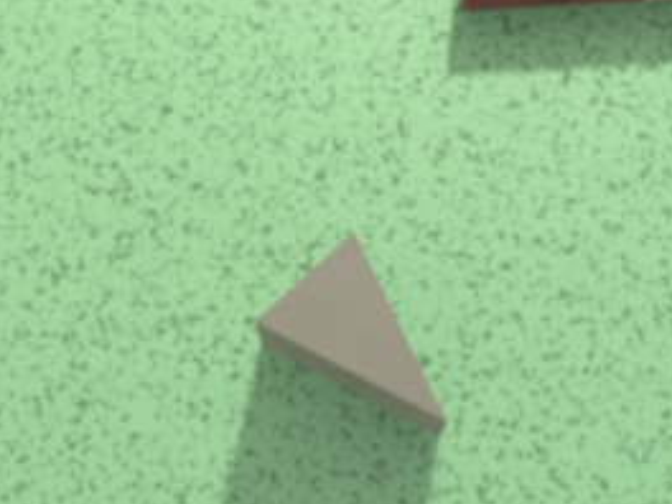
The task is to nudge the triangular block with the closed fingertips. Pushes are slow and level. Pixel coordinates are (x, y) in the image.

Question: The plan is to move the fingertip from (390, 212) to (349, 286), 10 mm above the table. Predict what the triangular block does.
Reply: It slides, and turns counterclockwise by about 30° (seen from above).
